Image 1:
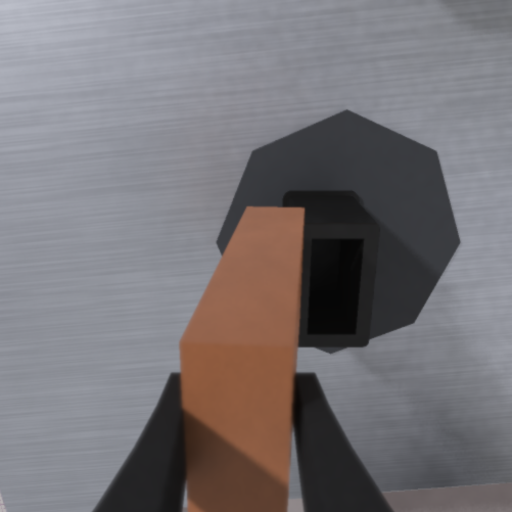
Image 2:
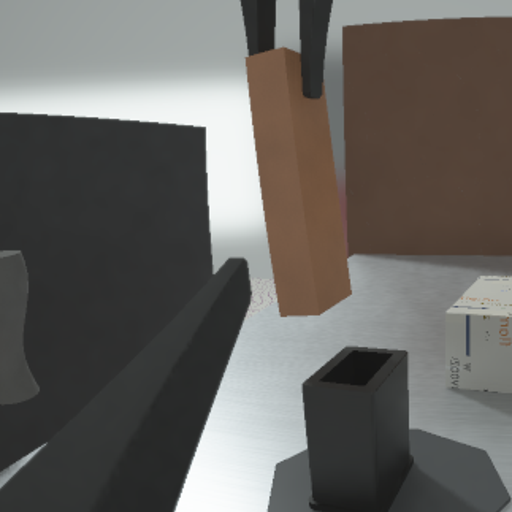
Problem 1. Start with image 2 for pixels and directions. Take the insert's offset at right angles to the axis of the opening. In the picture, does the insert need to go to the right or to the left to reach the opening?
It needs to go to the right.
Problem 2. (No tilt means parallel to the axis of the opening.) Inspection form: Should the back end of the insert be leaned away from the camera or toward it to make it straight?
The back end should be leaned 2° toward the camera.
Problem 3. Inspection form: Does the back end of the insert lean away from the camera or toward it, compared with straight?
The back end leans 2° away from the camera.
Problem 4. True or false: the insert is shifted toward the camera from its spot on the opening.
False
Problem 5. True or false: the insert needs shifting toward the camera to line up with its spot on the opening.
True
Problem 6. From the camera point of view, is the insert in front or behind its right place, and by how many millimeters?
Behind, 26 mm
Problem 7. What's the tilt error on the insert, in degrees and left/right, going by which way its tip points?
6° right
